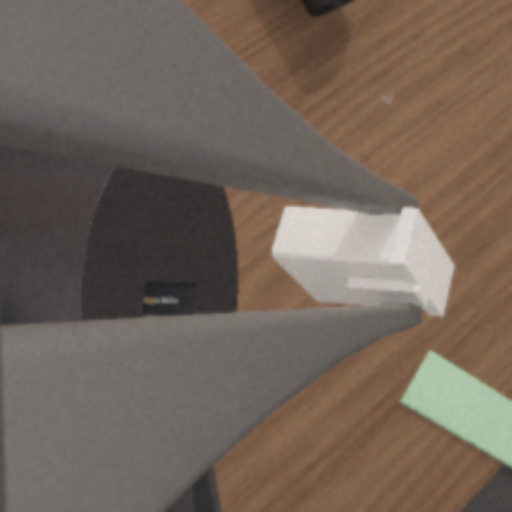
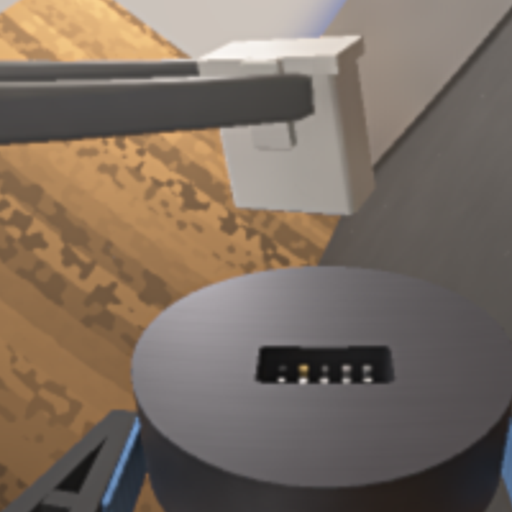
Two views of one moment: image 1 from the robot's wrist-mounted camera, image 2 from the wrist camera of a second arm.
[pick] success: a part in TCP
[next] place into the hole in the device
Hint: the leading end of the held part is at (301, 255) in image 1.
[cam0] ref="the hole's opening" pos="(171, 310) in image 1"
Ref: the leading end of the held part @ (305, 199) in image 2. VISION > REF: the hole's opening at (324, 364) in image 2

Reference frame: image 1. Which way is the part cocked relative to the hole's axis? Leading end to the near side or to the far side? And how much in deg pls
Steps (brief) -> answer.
Leading end at (301, 255)
10 mm back along its center line: (370, 260)
If it were straight, that would be at (374, 258)
The difference has a component of 2.9 px to the near side
At about 1.99 px/mm, that's 2.9 / 1.99 = 1.5 mm
Its tail end leans asin(1.5 / 10) = 9° that way, so its leading end points to the far side
Answer: 9° to the far side
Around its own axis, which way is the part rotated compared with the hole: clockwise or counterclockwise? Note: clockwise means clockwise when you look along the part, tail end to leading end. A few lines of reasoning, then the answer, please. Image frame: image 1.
Across its leading end, its midline runs from (293, 280) to (308, 231)
Matched to the hole, that would run from (299, 282) to (303, 228)
So it's rolled about 24° clockwise
Answer: Clockwise
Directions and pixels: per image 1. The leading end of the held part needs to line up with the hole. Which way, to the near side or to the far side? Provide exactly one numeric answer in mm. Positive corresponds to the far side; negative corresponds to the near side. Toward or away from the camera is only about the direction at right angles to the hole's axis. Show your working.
Image 1: leading end at (301, 255), hole at (171, 310)
Image 2: leading end at (305, 199), hole at (324, 364)
Let g be the gap along the axis, d the offset away from image 1's camera, and s the offset downward in image 1
s ≈ -8.3 mm
In image 1 it looks 15.5 mm out along the axis: 0.91 g + 0.42 d + 0.01 s = 15.5
In image 2 it looks -2.3 mm across the axis (right is positive): 1.0 d = -2.3
Solving: g = 18.2 mm, d = -2.3 mm
Answer: 2.3
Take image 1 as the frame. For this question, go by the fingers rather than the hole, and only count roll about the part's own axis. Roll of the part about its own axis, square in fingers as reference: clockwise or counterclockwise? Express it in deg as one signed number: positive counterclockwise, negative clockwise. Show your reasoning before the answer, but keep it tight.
Across its leading end, its midline runs from (293, 280) to (308, 231)
Square in the fingers, that would run from (299, 282) to (302, 228)
So it's rolled about 25° clockwise
Answer: -25
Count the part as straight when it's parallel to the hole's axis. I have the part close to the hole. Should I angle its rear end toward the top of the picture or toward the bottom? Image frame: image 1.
Top
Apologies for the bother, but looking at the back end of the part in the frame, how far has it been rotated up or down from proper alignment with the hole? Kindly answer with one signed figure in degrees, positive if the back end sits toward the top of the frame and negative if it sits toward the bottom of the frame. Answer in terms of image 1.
-2°
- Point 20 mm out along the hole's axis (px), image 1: (316, 315)
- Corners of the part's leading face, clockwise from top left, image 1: (284, 204), (329, 256), (316, 302), (268, 254)
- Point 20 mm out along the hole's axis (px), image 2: (324, 214)
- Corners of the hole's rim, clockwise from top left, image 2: (259, 345), (390, 345), (395, 383), (253, 383)
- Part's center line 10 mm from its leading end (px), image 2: (291, 120)
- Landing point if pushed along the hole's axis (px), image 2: (306, 327)
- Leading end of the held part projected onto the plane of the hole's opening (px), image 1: (166, 250)
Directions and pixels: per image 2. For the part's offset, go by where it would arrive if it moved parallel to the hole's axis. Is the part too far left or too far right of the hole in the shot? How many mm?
Left, 2.2 mm
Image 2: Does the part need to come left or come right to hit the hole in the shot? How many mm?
Right, 2.2 mm
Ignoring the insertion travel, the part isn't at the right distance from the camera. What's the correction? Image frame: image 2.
Bring it closer to the camera.
